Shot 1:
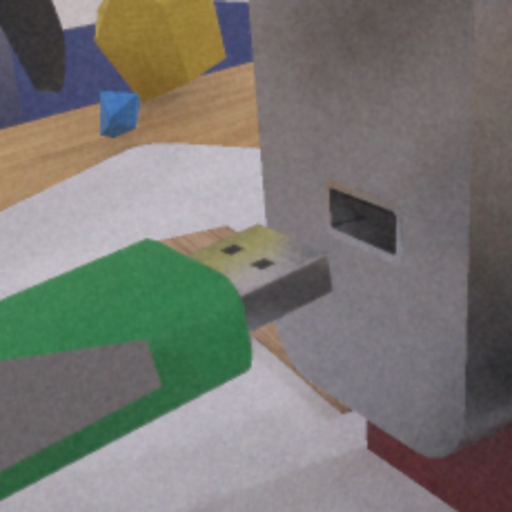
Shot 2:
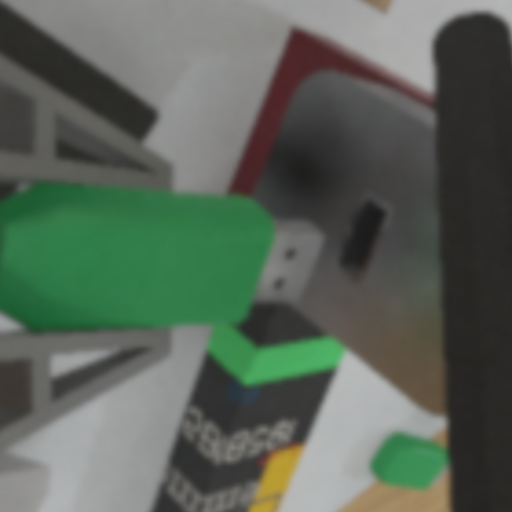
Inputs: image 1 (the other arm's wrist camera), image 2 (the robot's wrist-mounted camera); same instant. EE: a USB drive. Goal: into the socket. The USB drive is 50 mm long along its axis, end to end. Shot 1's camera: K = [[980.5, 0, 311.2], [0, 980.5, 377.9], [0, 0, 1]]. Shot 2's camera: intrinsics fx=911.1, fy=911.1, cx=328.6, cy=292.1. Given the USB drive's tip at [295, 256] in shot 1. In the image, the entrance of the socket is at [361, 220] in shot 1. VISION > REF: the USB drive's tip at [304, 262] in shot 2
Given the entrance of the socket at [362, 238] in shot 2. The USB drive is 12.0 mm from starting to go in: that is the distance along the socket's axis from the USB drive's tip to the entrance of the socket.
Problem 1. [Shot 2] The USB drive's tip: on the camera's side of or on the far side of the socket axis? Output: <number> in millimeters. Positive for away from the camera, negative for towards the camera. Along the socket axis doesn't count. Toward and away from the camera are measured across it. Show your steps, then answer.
Shot 2: tip at [304, 262], socket at [362, 238]
Shot 1: tip at [295, 256], socket at [361, 220]
Let g be the gap along the axis, d the offset away from shot 2's camera, and s the offset downward in shot 2
s ≈ 4.2 mm
In shot 2 it looks 8.8 mm out along the axis: 0.61 g + 0.79 d - 0.02 s = 8.8
In shot 1 it looks 7.6 mm out along the axis: 0.83 g - 0.04 d - 0.56 s = 7.6
Solving: g = 12.1 mm, d = 1.9 mm
Final answer: 1.9
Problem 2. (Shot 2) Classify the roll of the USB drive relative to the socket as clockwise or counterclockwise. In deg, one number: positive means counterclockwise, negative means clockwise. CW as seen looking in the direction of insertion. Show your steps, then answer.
Across its tip, its midline runs from [291, 294] to [317, 228]
Matched to the socket, that would run from [291, 295] to [317, 228]
So it's rolled about 1° clockwise
Final answer: -1
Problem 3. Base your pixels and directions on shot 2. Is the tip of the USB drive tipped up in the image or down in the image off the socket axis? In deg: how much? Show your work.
Tip at [304, 262]
30 mm back along its center line: [136, 259]
If it were straight, that would be at [153, 258]
The difference has a component of 2.0 px down in the image
At about 7.56 px/mm, that's 2.0 / 7.56 = 0.3 mm
Its back end leans asin(0.3 / 30) = 1° that way, so its tip points up in the image
Final answer: 1° up
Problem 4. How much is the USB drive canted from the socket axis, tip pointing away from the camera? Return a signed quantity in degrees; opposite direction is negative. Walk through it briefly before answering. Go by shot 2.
If it were straight, the USB drive would be seen about 41° from end-on
It's seen about 49° from end-on
Its back end leans 49 - 41 = 8° away from the camera, so its tip points towards the camera
Final answer: -8
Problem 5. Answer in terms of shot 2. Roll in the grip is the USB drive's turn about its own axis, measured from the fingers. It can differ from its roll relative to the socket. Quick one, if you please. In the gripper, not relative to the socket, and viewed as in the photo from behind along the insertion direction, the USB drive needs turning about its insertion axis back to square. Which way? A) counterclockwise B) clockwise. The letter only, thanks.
A
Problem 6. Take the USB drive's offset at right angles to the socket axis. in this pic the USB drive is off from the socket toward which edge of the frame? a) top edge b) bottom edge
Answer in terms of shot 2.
b
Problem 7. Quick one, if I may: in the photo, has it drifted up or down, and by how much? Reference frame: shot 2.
Down, 4.2 mm
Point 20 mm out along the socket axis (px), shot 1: [206, 264]
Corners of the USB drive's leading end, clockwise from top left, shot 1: [258, 222], [329, 252], [334, 292], [264, 259]
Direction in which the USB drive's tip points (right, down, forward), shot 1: [0.78, -0.43, 0.47]
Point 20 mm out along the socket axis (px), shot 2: [280, 233]
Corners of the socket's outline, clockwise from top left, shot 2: [367, 197], [388, 211], [357, 278], [337, 263]
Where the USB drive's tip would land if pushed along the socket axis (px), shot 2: [351, 263]
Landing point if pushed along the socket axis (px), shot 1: [387, 229]
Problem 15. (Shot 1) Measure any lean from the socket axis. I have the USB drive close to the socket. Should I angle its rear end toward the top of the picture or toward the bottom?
Top
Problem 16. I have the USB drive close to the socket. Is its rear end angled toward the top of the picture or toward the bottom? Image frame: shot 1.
Bottom
